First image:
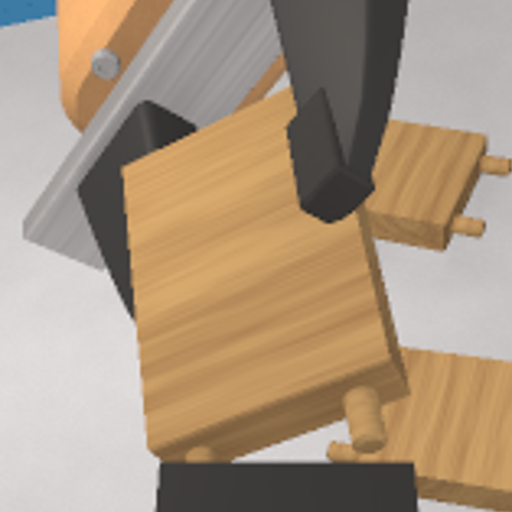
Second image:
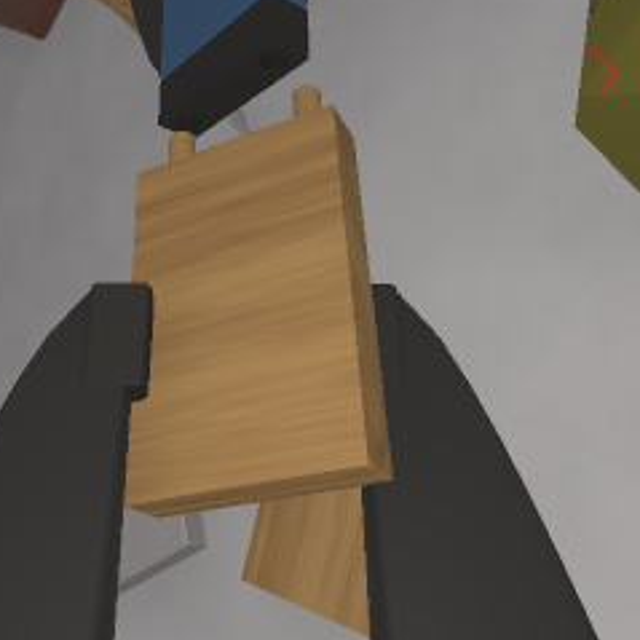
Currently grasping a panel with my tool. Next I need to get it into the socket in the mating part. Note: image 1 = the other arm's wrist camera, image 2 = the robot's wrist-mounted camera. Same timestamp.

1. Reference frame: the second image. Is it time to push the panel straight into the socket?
No. Swing the panel's tail end 9° further from the camera, pivoting on its tip. Roll it 24° anticlockwise, as seen from its tail end. Shift the panel 2 mm to the left and 2 mm nearer to the camera. Then guide it straight in.
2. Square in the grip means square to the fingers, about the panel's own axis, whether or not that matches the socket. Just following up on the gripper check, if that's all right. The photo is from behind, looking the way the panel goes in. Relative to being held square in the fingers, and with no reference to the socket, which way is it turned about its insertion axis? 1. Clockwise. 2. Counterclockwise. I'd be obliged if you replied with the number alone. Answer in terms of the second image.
2
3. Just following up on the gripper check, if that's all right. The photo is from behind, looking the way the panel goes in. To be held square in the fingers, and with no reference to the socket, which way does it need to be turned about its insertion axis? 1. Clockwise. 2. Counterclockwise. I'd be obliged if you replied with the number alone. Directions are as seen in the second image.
1
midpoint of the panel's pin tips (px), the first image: (286, 476)
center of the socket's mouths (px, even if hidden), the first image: (286, 481)
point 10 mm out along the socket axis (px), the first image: (286, 419)
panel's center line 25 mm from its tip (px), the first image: (262, 325)
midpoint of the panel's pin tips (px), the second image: (242, 115)
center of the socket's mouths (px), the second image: (228, 94)
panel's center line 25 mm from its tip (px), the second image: (245, 243)
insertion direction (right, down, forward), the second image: [-0.01, -0.94, 0.35]
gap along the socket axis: 3 mm
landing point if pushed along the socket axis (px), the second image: (242, 100)
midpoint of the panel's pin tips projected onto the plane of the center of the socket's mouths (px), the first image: (286, 494)
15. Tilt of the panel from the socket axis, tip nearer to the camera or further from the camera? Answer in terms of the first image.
further
